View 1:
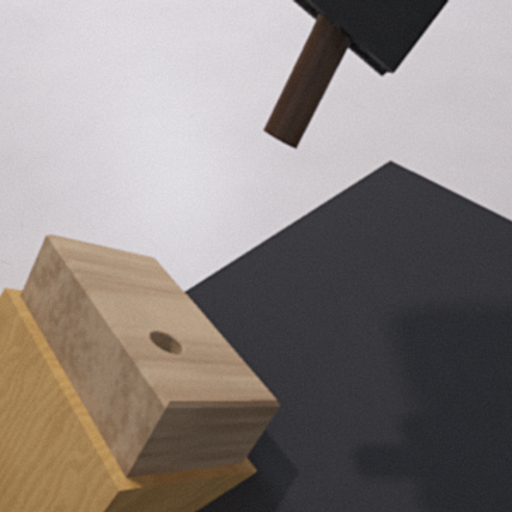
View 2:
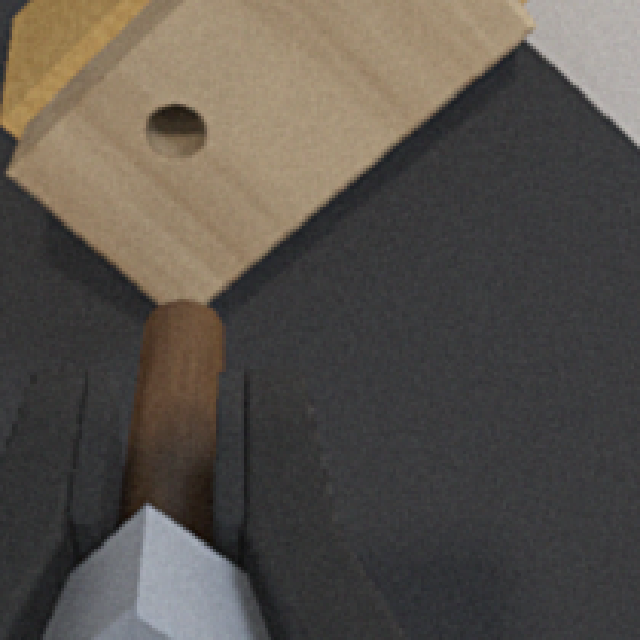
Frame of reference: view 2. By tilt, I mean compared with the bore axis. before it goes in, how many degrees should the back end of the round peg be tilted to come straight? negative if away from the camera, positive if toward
-2°
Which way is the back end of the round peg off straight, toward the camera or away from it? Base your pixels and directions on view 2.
Toward the camera, by 2°.
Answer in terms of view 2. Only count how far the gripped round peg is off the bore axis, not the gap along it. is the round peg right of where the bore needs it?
yes
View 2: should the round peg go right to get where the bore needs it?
no
